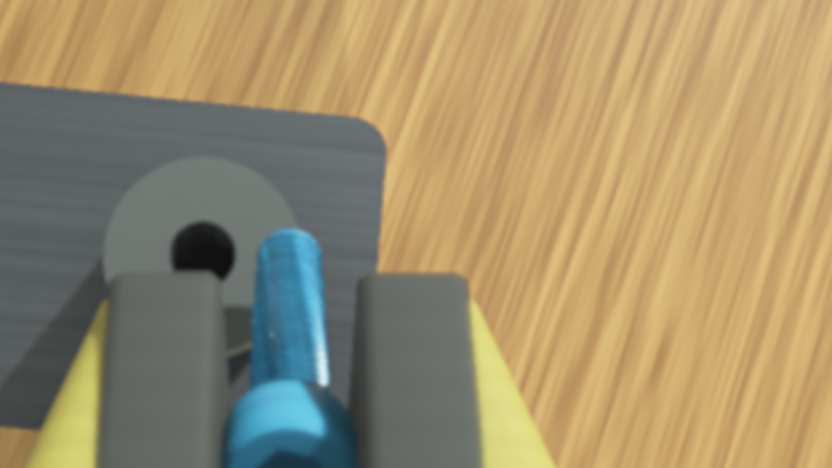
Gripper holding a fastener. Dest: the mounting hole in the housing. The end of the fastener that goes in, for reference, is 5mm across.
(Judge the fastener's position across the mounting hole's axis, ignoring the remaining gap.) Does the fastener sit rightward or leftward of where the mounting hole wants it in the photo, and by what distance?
Rightward, 6.7 mm
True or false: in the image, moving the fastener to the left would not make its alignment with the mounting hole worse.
True
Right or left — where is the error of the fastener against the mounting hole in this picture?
Right
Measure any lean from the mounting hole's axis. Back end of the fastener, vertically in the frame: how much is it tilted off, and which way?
28°, down
